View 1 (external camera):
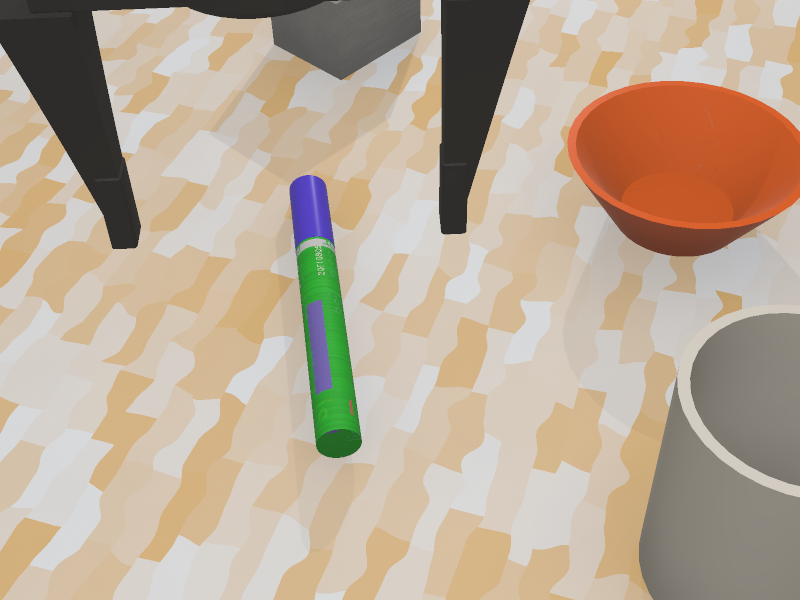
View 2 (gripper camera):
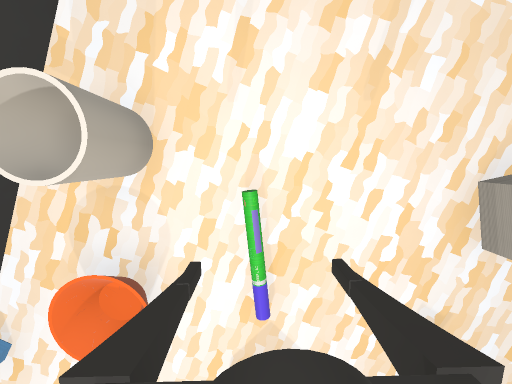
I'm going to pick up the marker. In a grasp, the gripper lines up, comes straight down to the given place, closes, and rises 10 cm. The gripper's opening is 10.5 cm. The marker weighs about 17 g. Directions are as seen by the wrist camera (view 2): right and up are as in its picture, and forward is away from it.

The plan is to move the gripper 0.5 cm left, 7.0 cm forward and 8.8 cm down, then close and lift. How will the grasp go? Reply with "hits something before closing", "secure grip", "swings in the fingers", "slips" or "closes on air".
closes on air

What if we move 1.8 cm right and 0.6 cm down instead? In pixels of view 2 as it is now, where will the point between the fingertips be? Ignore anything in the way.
(289, 274)

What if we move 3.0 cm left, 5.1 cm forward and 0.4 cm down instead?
(235, 253)

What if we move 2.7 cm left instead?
(233, 267)

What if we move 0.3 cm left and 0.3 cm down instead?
(262, 271)

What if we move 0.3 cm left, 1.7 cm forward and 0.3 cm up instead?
(261, 256)

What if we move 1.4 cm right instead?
(283, 267)

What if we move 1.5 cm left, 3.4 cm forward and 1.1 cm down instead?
(249, 266)
